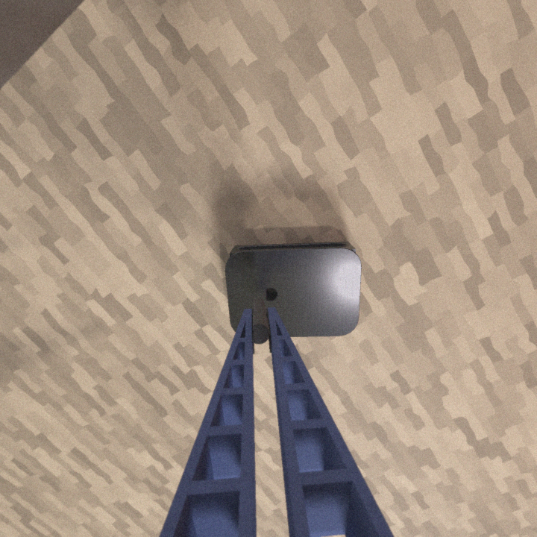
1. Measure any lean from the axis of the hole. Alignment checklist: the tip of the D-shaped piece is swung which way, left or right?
left
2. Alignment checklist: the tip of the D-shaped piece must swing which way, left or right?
right
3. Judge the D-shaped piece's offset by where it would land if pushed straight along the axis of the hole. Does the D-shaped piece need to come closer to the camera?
Yes.
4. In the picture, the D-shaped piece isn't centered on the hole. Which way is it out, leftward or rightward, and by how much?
Leftward, 7.6 mm
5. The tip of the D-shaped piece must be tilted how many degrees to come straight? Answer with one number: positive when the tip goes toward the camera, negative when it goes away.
+13°
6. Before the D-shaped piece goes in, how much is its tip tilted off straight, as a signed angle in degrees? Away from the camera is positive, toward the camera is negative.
+13°
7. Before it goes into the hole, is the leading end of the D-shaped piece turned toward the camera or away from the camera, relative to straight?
away
